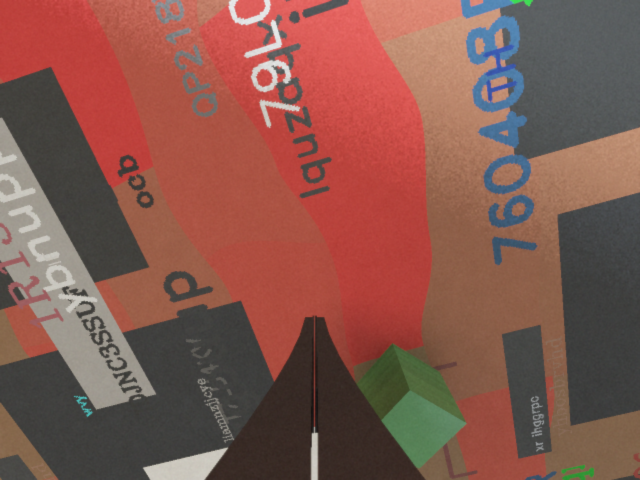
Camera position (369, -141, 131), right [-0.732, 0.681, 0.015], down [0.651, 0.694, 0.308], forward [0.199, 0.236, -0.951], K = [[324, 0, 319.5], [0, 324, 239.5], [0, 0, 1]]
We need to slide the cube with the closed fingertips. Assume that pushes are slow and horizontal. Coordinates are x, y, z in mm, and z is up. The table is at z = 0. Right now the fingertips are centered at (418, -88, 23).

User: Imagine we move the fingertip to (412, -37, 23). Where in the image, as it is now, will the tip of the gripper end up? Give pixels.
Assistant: (407, 401)

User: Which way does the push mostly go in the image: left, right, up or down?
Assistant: right

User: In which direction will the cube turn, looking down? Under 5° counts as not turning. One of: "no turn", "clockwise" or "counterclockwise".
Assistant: clockwise
